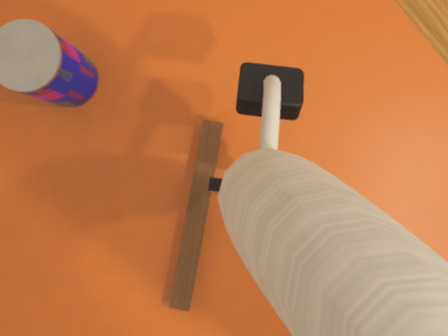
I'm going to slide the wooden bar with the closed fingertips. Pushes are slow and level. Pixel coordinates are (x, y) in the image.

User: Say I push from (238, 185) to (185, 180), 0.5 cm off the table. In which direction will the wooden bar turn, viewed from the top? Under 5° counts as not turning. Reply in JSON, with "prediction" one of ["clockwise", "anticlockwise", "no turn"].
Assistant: {"prediction": "anticlockwise"}
